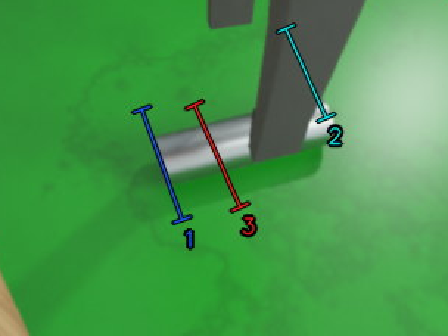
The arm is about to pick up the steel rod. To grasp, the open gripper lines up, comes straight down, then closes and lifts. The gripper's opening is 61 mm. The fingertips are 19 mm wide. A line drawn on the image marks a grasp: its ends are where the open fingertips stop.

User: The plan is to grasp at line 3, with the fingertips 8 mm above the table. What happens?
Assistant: It's held firmly, and lifts cleanly.
